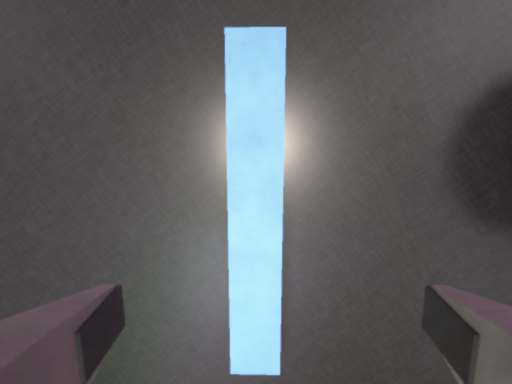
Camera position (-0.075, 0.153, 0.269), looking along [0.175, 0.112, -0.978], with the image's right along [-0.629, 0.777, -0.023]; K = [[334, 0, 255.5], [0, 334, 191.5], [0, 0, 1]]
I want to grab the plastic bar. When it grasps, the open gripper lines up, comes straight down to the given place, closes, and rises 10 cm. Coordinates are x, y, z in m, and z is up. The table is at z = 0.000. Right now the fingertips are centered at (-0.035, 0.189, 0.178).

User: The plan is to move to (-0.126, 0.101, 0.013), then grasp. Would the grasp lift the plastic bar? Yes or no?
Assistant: No
